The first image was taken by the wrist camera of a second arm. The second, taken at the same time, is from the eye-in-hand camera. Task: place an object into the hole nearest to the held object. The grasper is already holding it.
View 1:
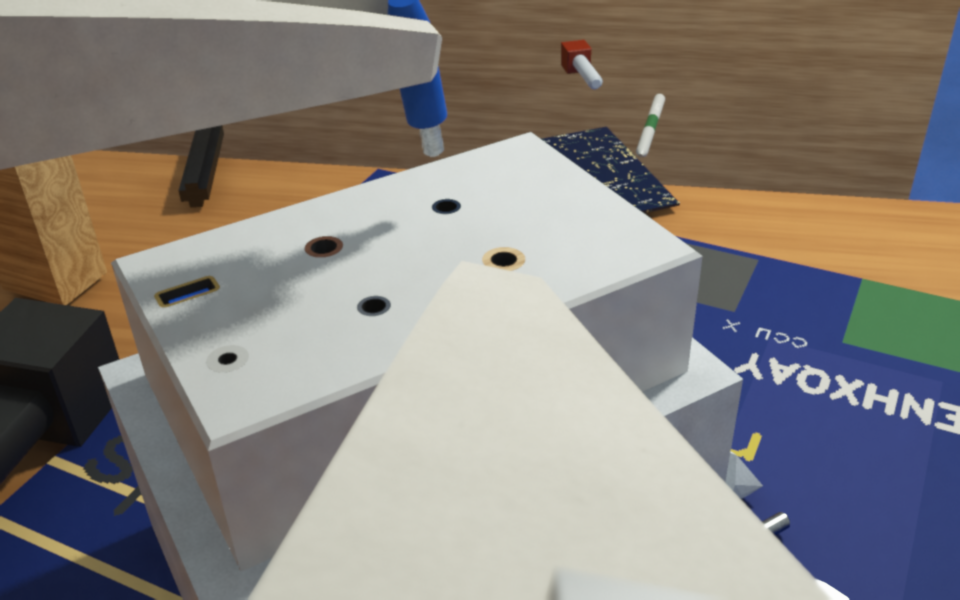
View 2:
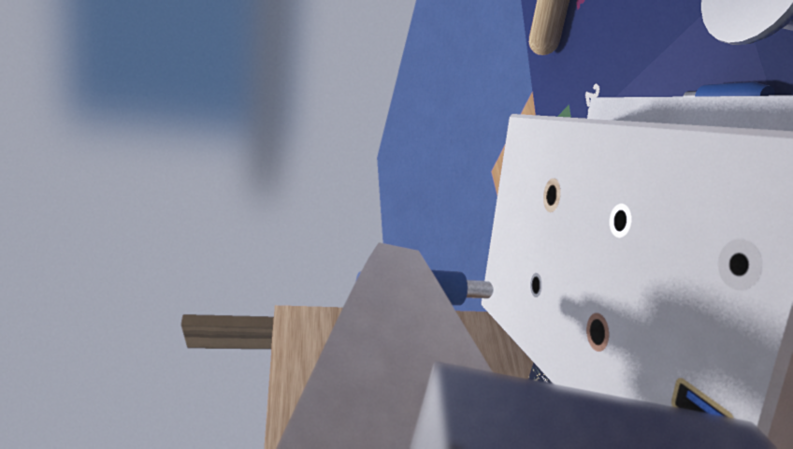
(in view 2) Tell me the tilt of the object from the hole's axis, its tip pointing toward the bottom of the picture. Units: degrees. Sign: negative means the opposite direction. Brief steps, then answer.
Tip at (490, 290)
10 mm back along its center line: (462, 288)
If it were straight, that would be at (459, 288)
The difference has a component of 0.3 px toward the top of the picture
At about 3.28 px/mm, that's 0.3 / 3.28 = 0.1 mm
Its rear end leans asin(0.1 / 10) = 1° that way, so its tip points toward the bottom of the picture
So: 1
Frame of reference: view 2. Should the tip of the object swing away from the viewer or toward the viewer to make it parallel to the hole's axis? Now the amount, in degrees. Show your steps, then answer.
If it were straight, the object would be seen about 68° from end-on
It's seen about 58° from end-on
Its rear end leans 68 - 58 = 10° toward the viewer, so its tip points away from the viewer
So: Toward, 10°
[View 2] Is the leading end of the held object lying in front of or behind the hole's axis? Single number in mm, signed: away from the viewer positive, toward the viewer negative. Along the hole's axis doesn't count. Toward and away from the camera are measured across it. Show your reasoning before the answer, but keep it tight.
View 2: tip at (490, 290), hole at (536, 285)
View 1: tip at (434, 152), hole at (446, 206)
Let g be the gap along the axis, d the offset away from view 2's camera, and s the offset downward in view 2
s ≈ 2.1 mm
In view 2 it looks 13.8 mm out along the axis: 0.89 g + 0.46 d = 13.8
In view 1 it looks -2.3 mm across the axis (right is positive): 0.69 d - 0.72 s = -2.3
Solving: g = 16.1 mm, d = -1.1 mm
So: -1.1
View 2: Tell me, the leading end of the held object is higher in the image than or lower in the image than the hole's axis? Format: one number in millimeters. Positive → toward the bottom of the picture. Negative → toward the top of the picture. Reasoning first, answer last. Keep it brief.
Tip at (490, 290), hole at (536, 285)
Gap along the axis ≈ 16.1 mm
Pushed straight in, it lands at (537, 291)
Its miss has a component of 6.7 px toward the bottom of the picture
Scale that way ≈ 3.14 px/mm
Offset = 6.7 / 3.14 = 2.1 mm
So: 2.1
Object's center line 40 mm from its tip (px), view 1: (405, 11)
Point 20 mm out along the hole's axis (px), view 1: (442, 139)
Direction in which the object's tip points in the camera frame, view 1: [0.13, 0.70, 0.70]
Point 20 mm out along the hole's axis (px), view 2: (477, 282)
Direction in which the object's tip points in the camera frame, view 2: [0.92, 0.09, 0.37]
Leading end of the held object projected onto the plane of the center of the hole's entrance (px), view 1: (437, 205)
